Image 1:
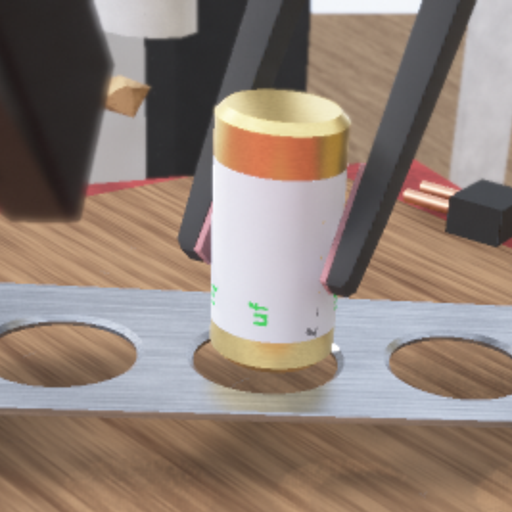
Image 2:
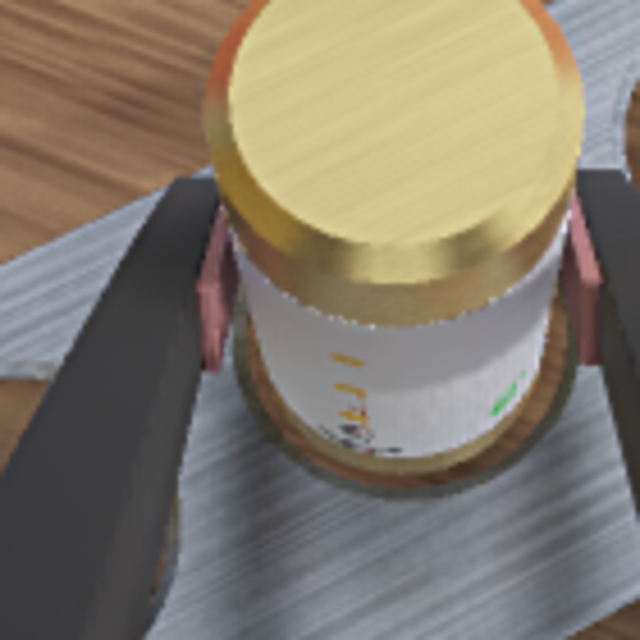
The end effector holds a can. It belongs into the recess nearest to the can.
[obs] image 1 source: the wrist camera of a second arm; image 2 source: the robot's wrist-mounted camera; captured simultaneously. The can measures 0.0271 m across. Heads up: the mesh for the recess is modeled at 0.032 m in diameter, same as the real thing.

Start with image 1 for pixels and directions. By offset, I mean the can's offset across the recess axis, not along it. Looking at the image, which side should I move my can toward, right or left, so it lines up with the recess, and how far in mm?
Left, 1.2 mm
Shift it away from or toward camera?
Toward
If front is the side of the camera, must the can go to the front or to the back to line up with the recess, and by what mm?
To the front, 1.8 mm.
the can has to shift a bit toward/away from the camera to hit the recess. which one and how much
toward, 1.8 mm
